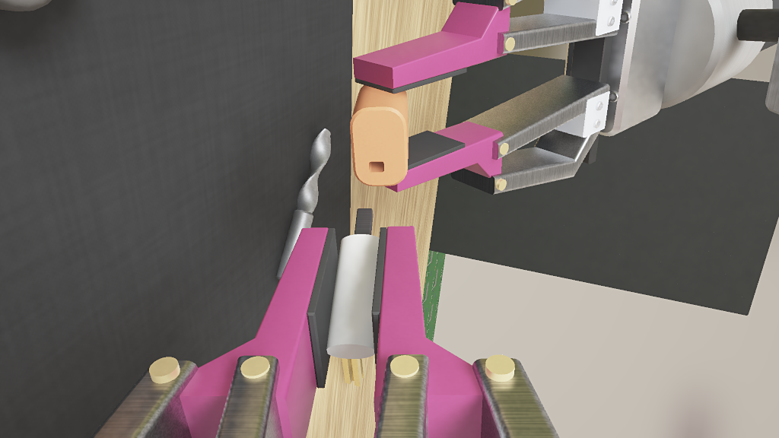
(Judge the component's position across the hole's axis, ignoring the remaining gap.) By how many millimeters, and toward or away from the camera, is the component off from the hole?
1 mm away from the camera.

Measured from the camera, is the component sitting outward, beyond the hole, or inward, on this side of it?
Outward

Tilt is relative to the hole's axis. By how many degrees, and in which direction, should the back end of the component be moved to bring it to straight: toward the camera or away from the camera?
17°, toward the camera

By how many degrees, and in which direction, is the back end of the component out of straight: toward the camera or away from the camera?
17°, away from the camera

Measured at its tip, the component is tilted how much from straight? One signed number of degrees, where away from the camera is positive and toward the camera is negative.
-17°

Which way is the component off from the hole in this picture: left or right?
left

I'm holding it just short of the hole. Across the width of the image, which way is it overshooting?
To the left.
